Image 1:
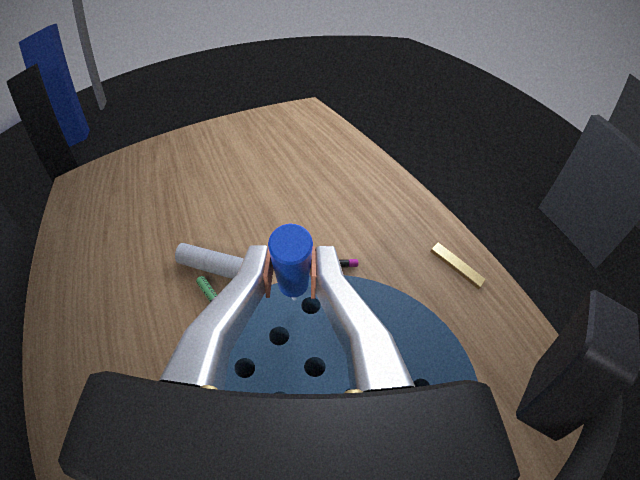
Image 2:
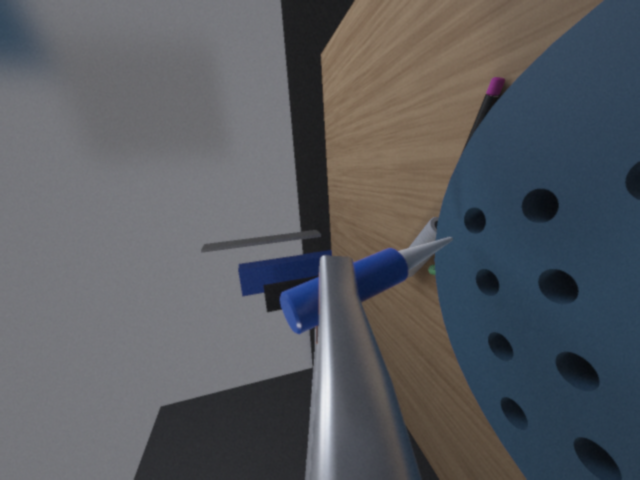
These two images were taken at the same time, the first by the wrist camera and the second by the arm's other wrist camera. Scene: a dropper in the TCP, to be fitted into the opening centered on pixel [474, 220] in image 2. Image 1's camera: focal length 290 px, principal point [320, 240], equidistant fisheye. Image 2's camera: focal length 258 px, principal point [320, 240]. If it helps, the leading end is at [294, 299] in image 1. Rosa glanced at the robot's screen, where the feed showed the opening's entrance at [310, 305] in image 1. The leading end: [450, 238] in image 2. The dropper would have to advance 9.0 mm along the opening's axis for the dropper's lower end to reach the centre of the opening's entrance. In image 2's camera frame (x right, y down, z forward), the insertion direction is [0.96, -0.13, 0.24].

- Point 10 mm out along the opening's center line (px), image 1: [311, 298]
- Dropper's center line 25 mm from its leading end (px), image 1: [293, 290]
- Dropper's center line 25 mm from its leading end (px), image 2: [419, 253]
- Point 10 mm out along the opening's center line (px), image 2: [458, 222]
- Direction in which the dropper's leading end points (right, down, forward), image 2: [0.85, -0.30, 0.43]
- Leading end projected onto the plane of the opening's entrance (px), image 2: [464, 236]
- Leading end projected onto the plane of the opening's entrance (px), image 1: [294, 304]
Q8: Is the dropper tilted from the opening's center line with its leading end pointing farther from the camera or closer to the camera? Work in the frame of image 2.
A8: Farther
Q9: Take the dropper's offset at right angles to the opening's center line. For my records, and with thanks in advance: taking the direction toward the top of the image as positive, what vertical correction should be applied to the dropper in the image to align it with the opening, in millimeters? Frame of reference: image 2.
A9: +7.9 mm
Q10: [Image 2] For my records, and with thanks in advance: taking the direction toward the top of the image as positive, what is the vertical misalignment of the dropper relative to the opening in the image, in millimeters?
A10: -7.9 mm
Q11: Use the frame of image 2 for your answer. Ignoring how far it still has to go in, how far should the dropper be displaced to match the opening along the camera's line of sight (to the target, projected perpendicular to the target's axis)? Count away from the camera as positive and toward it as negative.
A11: -8.6 mm
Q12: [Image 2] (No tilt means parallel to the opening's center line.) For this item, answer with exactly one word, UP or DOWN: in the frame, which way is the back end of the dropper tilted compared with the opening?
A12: DOWN
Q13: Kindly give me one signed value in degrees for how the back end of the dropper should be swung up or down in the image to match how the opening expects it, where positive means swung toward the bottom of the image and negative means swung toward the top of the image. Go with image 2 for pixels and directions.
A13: -11°
